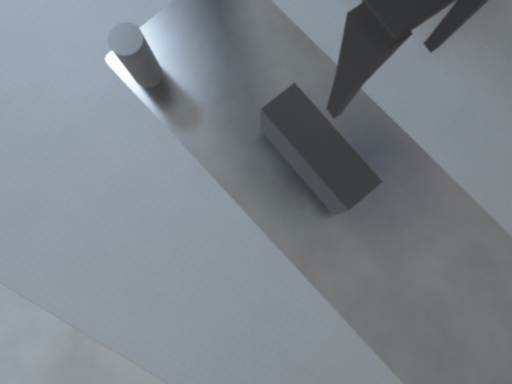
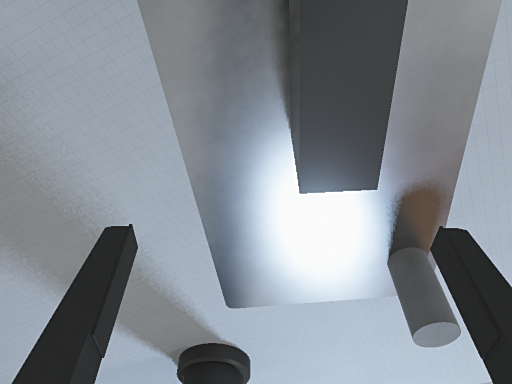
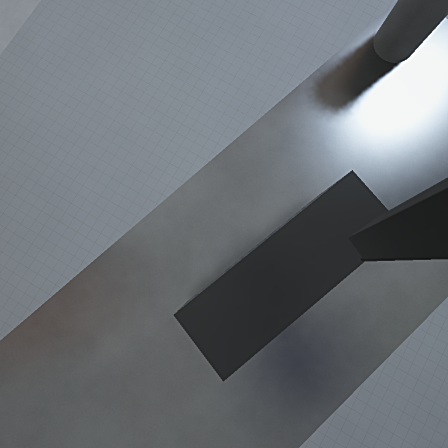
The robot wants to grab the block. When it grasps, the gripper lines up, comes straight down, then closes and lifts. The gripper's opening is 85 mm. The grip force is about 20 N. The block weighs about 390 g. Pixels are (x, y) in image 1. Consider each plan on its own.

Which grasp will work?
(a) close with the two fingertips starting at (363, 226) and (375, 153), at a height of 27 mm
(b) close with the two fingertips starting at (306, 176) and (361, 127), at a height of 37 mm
(b)

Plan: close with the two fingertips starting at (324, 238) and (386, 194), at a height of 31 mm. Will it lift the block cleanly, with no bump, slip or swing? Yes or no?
No

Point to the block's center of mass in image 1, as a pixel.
(315, 153)

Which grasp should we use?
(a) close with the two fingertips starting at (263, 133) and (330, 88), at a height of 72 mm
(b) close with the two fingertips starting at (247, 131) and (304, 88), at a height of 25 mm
(b)

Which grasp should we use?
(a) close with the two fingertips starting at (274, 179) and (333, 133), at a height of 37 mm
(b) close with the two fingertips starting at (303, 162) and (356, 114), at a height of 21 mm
(a)

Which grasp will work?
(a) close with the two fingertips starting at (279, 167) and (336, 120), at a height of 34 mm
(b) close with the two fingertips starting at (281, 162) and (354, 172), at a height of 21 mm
(a)
